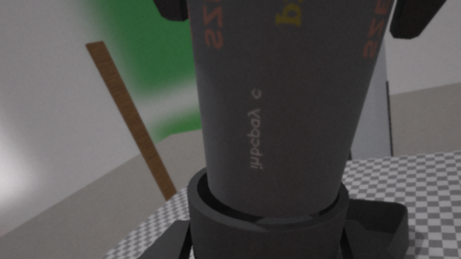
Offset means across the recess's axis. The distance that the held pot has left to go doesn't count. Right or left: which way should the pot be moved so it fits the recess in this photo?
left
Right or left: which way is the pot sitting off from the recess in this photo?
right
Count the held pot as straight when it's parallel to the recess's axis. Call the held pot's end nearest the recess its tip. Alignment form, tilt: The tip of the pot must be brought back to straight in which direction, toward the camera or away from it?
The tip must be brought back 2° toward the camera.
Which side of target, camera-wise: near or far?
Near.
